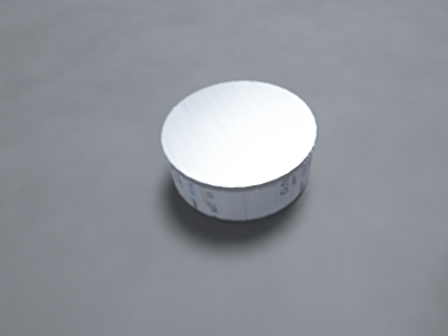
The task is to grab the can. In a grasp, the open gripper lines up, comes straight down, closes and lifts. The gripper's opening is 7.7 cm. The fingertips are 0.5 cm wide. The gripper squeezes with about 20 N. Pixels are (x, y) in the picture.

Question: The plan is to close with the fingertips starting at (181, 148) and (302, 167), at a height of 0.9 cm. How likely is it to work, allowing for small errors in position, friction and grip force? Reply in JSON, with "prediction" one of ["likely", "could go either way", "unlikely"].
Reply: {"prediction": "unlikely"}
